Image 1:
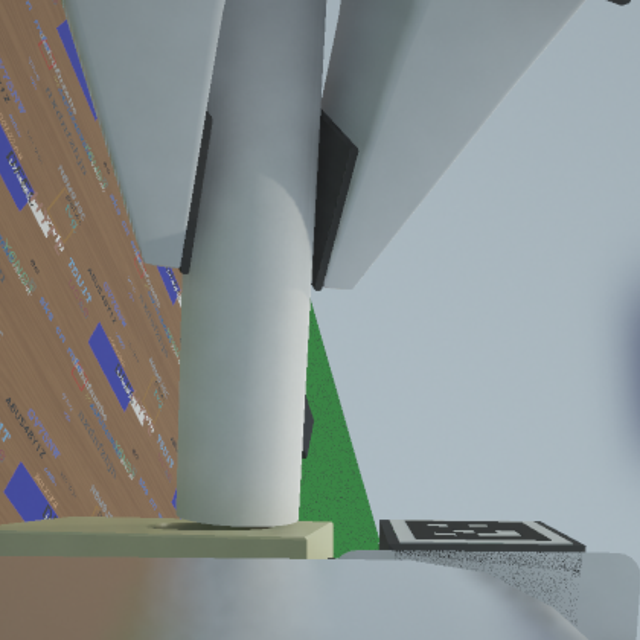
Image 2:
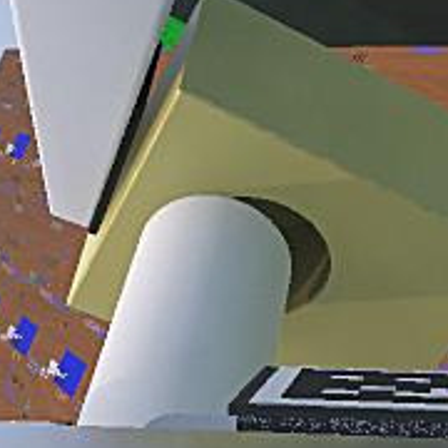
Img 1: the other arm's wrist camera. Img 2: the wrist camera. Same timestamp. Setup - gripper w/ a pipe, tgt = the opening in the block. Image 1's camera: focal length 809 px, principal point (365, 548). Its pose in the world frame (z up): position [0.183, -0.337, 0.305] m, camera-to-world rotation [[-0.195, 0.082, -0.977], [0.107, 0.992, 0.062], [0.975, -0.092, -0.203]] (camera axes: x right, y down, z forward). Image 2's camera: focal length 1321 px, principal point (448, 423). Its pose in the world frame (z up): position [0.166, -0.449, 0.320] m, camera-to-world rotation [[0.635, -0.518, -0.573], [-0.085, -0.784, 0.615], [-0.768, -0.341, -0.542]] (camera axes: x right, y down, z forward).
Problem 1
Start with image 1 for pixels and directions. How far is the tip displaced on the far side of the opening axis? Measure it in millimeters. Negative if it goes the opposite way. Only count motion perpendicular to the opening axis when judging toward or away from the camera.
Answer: 0.3

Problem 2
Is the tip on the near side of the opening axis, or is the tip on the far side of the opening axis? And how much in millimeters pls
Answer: far side, 0.3 mm

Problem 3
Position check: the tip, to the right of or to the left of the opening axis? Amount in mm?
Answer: right, 4.2 mm

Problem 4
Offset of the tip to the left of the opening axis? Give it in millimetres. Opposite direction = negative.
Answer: -4.2

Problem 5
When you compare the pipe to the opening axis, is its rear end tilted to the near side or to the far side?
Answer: near side

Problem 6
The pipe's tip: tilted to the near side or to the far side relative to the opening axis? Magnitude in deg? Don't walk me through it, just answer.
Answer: far side, 6.2°

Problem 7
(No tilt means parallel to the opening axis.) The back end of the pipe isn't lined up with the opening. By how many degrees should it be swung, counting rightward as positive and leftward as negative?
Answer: -1.8°

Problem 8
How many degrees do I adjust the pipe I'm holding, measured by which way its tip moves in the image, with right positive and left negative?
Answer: 1.8°
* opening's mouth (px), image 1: (208, 526)
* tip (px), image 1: (237, 516)
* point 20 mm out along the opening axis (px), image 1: (208, 387)
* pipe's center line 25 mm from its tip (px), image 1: (244, 341)
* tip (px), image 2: (215, 260)
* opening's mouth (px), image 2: (252, 259)
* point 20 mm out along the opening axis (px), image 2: (231, 379)
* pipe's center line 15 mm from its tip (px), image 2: (195, 338)
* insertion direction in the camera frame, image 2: [0.01, -0.73, 0.68]
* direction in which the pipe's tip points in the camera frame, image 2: [0.01, -0.65, 0.76]
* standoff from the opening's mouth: 1.5 mm
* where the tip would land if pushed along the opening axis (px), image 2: (217, 252)
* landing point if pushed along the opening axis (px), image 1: (237, 526)

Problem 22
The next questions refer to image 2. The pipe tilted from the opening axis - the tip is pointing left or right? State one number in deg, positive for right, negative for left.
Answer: 1.5
